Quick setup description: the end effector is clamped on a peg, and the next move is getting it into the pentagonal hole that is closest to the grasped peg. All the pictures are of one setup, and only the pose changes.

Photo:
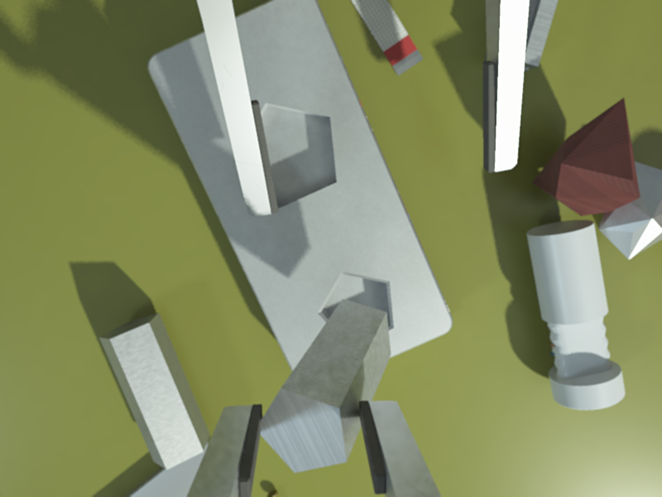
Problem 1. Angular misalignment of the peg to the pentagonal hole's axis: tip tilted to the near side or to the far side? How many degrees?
5° to the near side
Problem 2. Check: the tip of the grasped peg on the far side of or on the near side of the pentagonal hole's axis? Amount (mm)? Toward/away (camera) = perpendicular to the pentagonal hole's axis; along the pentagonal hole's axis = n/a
0.4 mm to the far side
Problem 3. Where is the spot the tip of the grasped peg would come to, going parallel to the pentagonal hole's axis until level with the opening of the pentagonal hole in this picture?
(352, 311)
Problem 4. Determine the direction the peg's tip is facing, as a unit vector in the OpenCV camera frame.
[0.29, -0.31, 0.91]

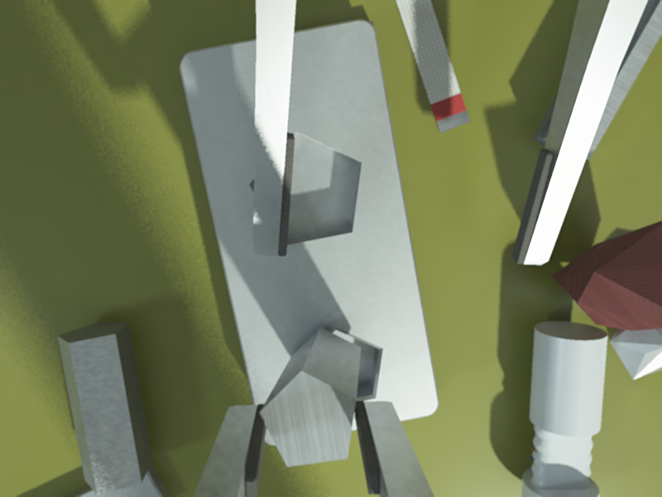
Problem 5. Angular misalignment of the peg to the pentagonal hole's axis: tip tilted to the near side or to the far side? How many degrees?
6° to the far side
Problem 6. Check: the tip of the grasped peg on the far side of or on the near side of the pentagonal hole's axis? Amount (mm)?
3.9 mm to the near side
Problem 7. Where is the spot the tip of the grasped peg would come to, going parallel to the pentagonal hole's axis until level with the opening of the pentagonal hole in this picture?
(327, 360)
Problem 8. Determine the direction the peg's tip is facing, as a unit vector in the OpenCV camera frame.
[0.07, -0.05, 1.00]

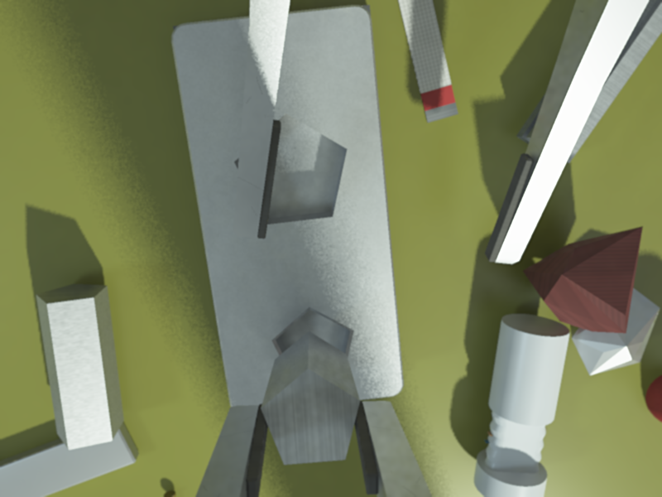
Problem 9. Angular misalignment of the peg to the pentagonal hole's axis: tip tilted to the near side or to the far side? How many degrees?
12° to the far side
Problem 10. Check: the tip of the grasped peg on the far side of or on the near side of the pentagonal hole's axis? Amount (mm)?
1.9 mm to the far side
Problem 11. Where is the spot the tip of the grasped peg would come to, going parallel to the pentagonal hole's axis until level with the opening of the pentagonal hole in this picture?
(310, 353)
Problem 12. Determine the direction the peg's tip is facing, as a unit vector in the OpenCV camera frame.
[-0.03, -0.02, 1.00]

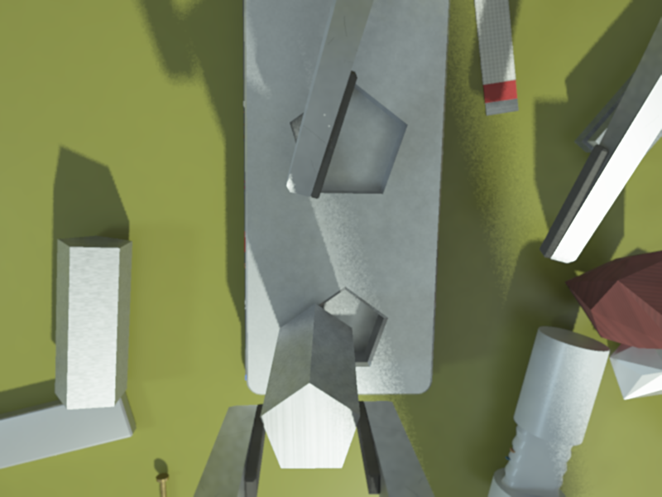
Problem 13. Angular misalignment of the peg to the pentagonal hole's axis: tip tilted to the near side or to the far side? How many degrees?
4° to the near side
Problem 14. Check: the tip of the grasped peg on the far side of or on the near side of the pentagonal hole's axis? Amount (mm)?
0.9 mm to the far side
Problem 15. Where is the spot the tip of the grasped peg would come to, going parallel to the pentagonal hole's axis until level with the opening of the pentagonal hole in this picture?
(315, 338)
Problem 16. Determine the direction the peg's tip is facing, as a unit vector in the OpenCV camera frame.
[0.00, -0.25, 0.97]

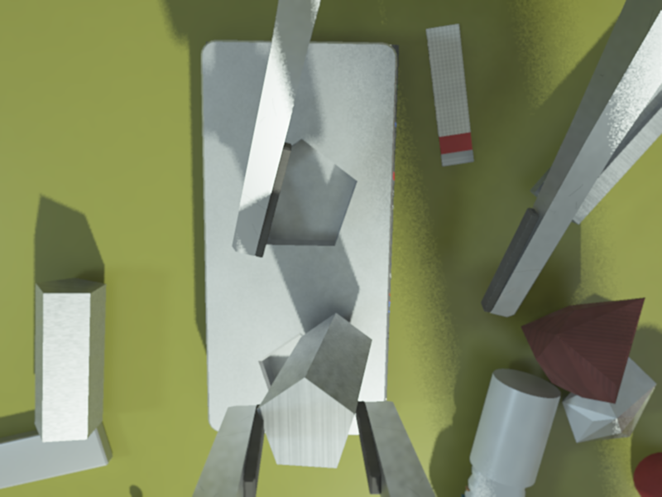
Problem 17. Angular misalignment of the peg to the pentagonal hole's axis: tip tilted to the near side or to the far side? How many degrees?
1° to the near side
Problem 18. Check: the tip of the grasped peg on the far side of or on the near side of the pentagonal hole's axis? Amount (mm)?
12.6 mm to the near side
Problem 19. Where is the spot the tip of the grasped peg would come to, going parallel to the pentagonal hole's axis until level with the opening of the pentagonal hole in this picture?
(336, 340)
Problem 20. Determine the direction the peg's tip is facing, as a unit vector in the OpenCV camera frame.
[0.14, -0.17, 0.97]

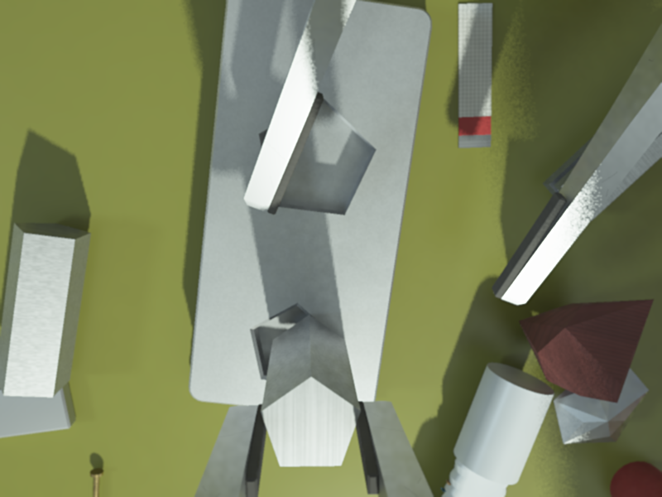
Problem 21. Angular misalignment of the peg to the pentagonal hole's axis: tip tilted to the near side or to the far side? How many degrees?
1° to the far side
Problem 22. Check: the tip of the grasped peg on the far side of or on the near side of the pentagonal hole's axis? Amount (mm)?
1.1 mm to the far side
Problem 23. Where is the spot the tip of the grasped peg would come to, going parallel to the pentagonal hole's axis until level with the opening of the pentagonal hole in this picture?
(309, 351)
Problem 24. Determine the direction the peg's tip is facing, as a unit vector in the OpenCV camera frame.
[-0.04, -0.16, 0.99]

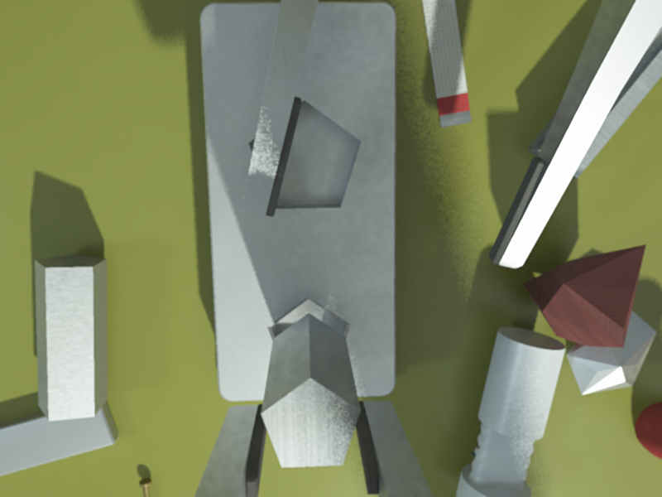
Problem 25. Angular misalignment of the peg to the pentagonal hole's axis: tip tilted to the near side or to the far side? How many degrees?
0°
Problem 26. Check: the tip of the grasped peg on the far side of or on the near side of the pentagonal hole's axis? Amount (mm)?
0.0 mm
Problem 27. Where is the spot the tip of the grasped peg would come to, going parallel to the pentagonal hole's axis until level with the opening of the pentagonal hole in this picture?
(309, 338)
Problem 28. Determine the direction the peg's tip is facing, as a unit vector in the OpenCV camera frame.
[-0.04, -0.17, 0.98]

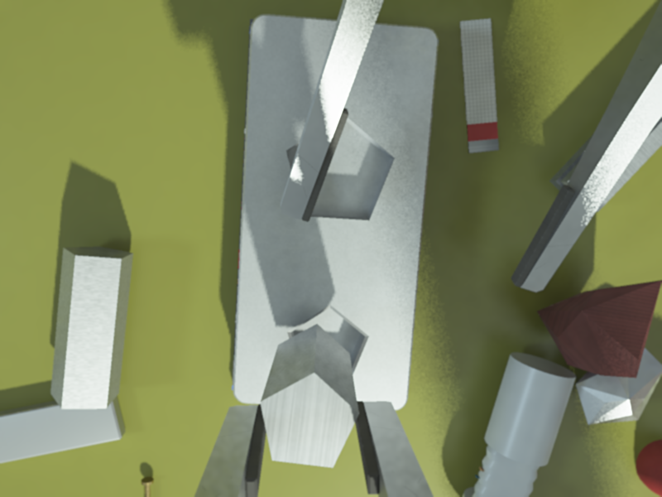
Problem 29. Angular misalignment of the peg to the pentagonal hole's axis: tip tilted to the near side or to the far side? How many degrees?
3° to the far side
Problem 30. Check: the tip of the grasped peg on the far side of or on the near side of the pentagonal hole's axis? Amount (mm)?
0.1 mm to the far side
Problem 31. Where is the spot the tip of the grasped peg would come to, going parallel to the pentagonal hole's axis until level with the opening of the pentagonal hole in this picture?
(311, 348)
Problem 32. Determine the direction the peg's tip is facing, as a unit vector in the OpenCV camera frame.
[-0.01, -0.09, 1.00]
